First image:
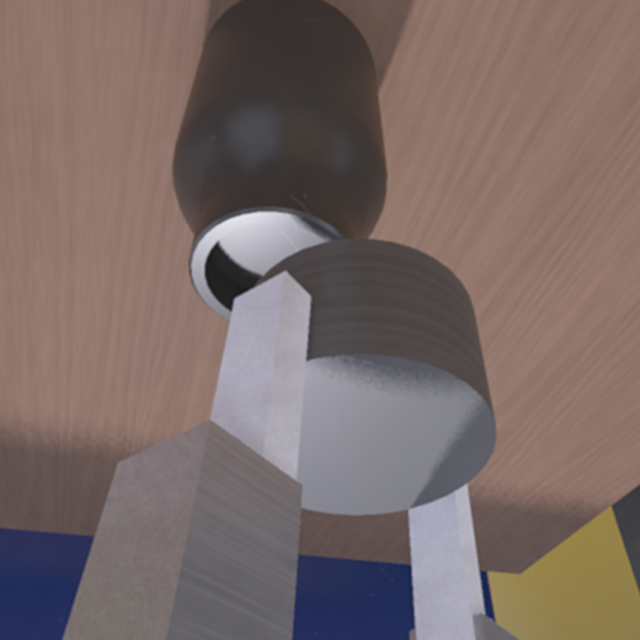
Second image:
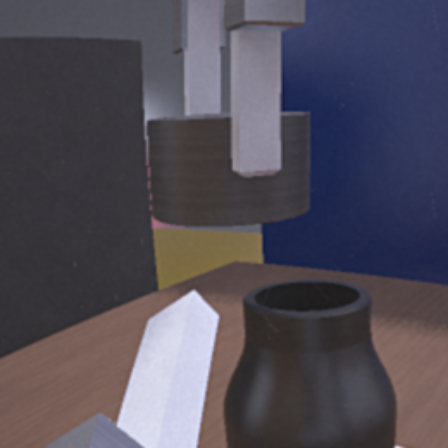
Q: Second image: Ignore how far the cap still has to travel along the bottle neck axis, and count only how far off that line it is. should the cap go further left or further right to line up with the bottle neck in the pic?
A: further right

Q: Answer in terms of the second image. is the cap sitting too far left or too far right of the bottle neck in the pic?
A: too far left

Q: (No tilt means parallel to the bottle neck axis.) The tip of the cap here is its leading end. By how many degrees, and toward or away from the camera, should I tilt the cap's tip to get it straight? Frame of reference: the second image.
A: 3.4 degrees, toward the camera.

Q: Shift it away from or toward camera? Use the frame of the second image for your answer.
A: Away

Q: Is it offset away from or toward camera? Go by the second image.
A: Toward

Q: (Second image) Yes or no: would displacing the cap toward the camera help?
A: No
